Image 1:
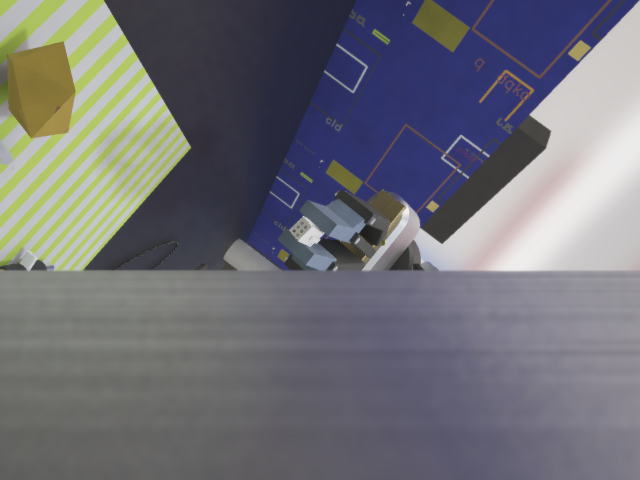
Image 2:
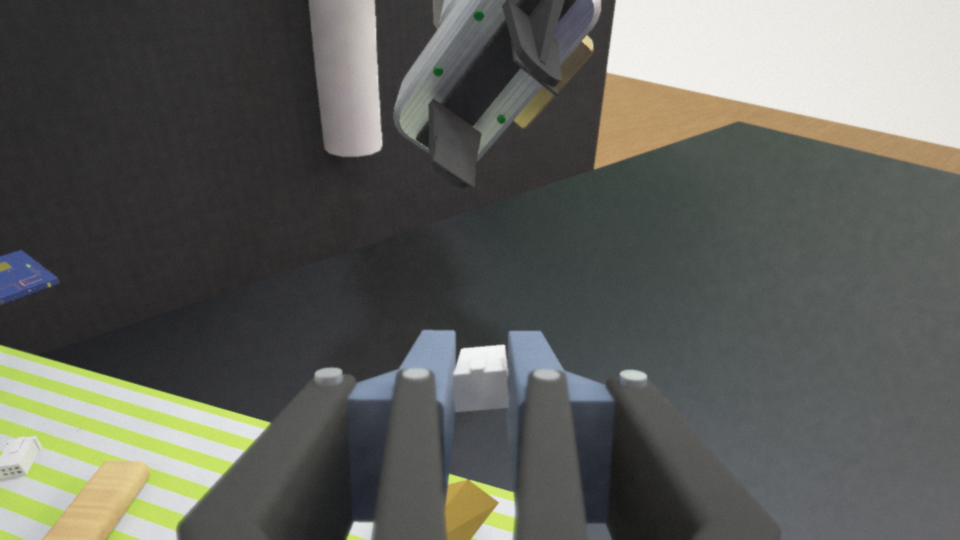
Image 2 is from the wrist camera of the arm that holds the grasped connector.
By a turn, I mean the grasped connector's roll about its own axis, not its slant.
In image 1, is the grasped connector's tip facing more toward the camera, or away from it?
toward
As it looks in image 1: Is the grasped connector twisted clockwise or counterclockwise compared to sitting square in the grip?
clockwise
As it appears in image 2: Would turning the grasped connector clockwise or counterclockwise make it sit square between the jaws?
clockwise
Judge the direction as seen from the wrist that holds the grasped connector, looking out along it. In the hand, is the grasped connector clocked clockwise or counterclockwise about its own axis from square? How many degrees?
counterclockwise, 7°
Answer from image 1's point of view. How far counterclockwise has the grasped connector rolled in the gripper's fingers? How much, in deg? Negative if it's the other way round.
-7
